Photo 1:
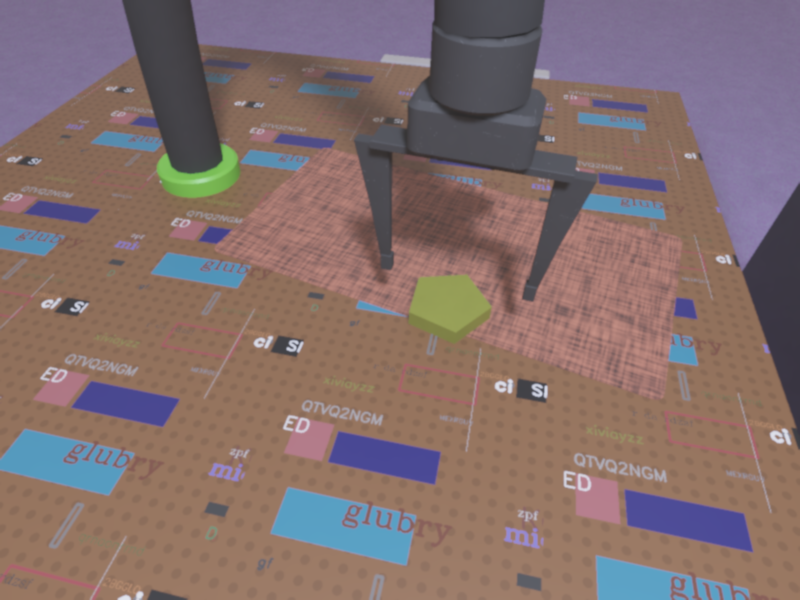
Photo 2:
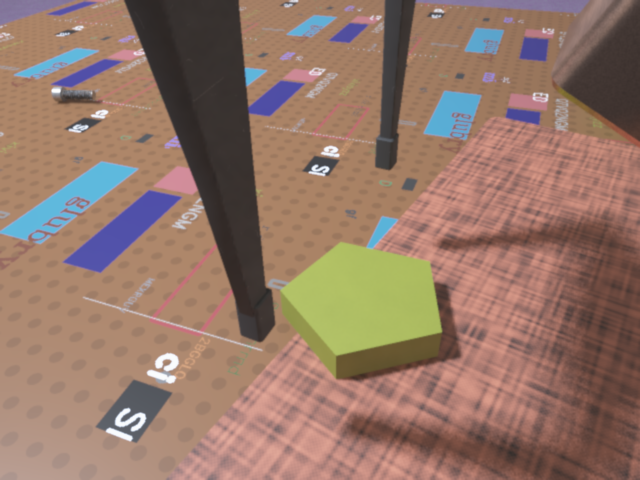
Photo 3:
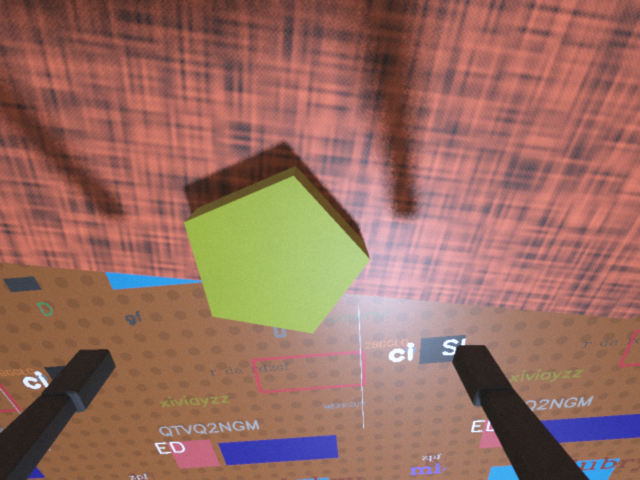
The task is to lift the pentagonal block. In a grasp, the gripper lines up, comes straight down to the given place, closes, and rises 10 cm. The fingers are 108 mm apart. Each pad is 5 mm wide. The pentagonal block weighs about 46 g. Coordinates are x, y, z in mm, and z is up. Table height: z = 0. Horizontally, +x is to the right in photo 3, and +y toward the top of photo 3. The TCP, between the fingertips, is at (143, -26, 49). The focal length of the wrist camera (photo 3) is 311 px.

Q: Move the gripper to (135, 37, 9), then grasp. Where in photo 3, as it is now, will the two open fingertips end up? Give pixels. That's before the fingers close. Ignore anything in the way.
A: (103, 133) and (416, 132)

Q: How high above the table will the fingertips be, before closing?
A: 9 mm

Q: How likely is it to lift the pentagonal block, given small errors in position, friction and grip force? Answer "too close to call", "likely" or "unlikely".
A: unlikely

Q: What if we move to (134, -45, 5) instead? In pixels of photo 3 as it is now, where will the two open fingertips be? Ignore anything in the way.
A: (160, 313) and (388, 311)
